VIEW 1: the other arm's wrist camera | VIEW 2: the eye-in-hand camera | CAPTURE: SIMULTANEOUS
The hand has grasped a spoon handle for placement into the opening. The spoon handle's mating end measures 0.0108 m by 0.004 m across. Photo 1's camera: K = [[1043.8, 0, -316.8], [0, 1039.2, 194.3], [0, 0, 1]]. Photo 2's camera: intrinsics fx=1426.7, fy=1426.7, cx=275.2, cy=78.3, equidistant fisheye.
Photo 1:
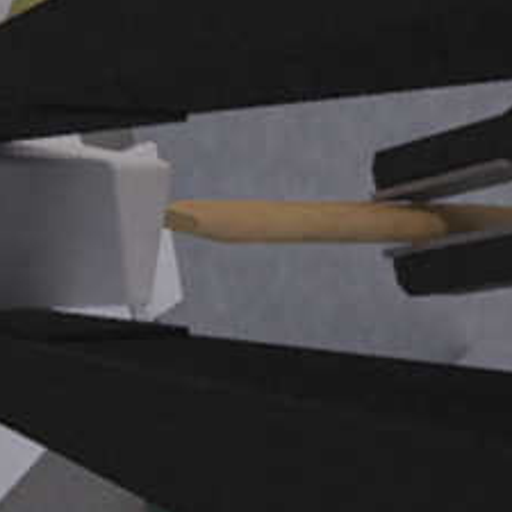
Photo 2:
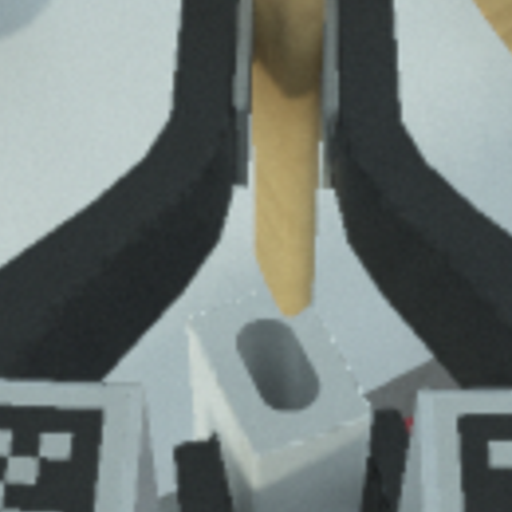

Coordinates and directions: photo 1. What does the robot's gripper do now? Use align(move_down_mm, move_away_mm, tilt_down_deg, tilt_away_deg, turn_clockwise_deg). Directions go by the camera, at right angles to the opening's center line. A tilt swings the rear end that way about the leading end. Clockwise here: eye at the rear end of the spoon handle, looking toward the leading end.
align(-0.6, -0.5, 0, 0, 0)
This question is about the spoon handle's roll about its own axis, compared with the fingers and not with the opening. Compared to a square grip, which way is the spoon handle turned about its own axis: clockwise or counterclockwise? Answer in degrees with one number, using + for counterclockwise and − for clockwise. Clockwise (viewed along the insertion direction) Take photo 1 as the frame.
24
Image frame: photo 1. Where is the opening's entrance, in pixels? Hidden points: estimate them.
[89, 215]
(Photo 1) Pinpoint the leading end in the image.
[177, 221]
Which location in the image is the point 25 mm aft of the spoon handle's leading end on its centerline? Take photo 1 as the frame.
[332, 221]
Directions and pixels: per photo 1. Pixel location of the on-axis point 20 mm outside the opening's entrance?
[225, 216]
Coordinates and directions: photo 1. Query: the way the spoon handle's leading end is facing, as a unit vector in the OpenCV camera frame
[-0.94, -0.01, -0.33]
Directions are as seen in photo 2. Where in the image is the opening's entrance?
[277, 364]
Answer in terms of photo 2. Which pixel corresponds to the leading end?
[283, 295]
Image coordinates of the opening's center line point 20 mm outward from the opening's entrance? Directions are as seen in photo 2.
[279, 263]
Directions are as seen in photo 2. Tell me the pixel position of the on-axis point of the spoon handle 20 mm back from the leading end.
[284, 180]
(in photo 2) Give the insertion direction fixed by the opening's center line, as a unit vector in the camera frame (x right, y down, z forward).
[-0.01, 0.71, 0.70]
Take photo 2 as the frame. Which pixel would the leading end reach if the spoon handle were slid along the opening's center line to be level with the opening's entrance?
[281, 359]
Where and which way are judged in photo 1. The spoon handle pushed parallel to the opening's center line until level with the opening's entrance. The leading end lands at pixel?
[86, 221]
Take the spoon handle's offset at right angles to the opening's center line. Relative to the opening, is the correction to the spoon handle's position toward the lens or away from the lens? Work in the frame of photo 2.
Toward the lens
